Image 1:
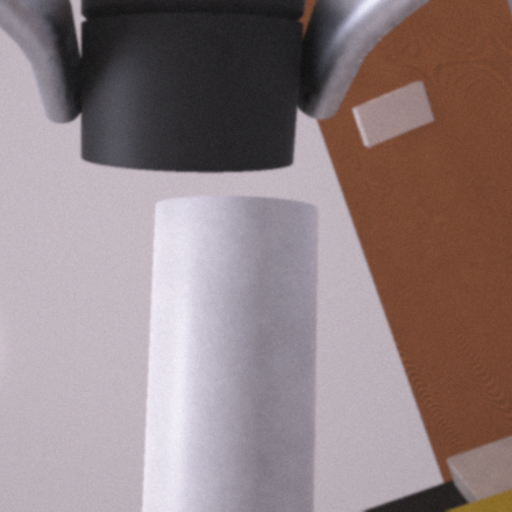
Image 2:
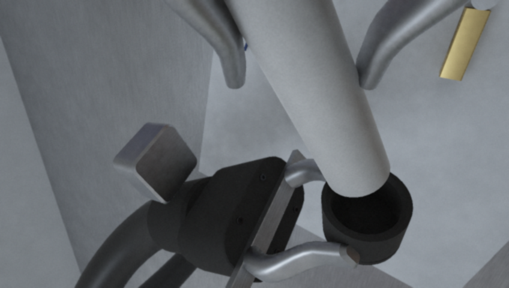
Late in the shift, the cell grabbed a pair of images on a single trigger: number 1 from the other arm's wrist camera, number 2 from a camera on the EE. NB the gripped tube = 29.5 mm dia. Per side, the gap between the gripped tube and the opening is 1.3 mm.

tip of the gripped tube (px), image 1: [235, 208]
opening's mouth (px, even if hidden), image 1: [185, 158]
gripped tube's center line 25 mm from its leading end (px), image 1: [231, 344]
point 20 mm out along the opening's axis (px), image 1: [182, 257]
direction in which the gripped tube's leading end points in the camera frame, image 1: [0.05, -0.99, 0.11]
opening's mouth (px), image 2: [365, 199]
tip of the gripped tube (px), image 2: [356, 170]
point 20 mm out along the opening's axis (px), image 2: [368, 176]
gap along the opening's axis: 8.4 mm
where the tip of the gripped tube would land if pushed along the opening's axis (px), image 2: [355, 180]
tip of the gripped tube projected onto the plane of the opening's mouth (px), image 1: [237, 163]
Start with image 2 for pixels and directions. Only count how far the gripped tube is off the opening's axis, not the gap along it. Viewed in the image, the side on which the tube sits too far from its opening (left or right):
Left
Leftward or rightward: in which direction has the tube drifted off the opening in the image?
Leftward
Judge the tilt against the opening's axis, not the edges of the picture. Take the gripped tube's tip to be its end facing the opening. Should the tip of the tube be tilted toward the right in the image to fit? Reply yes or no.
no
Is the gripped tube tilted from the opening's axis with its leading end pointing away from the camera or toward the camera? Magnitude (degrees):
1.2 degrees toward
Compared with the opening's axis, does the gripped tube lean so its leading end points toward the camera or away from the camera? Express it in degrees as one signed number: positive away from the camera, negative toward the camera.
-1.2
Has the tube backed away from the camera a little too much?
Yes
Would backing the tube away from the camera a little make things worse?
Yes
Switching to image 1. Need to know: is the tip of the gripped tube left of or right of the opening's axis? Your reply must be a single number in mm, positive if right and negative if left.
9.8
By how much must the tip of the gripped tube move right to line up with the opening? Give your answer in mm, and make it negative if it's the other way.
-9.8
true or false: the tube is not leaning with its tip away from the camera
false
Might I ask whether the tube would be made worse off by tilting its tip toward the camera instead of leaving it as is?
No
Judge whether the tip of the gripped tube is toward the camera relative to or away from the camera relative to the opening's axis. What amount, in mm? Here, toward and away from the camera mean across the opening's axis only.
5.5 mm toward
